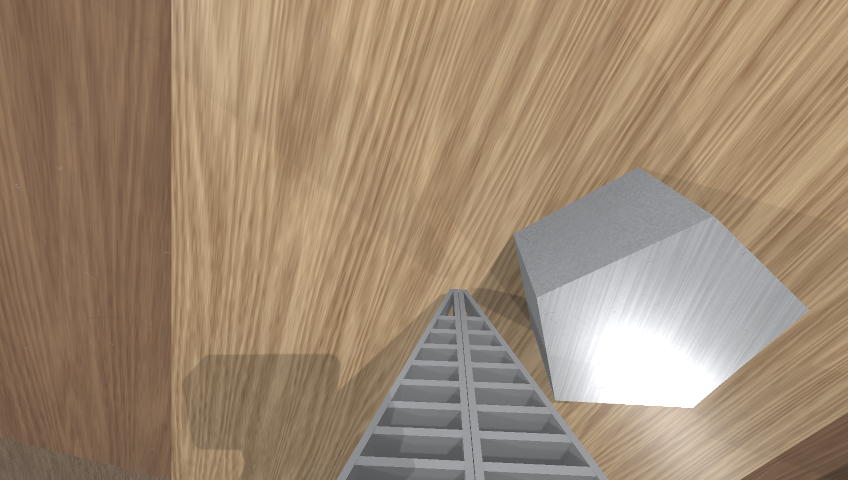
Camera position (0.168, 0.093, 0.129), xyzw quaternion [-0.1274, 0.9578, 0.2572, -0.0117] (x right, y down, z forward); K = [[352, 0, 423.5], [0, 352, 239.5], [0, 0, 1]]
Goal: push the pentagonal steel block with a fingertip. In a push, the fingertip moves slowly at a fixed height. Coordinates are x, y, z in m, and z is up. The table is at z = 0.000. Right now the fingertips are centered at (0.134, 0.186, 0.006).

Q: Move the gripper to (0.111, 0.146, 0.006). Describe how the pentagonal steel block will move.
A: It slides, and turns clockwise by about 30° (seen from above).

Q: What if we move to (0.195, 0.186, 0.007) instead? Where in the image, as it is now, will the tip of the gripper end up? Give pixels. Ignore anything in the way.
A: (321, 264)

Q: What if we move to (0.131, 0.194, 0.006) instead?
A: (460, 310)

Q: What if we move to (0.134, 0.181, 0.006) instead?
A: (461, 286)

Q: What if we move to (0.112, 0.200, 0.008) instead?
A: (494, 331)
